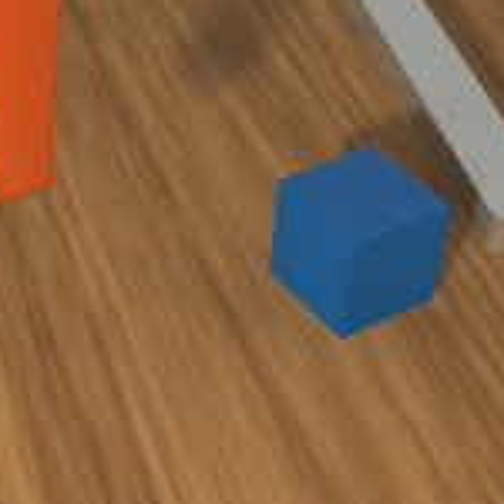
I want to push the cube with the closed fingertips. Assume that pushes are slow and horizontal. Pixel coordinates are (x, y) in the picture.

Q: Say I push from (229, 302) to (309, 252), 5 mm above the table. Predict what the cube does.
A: It slides, and turns clockwise by about 25° (seen from above).

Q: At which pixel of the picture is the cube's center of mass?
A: (356, 240)

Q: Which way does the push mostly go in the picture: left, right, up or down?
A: right
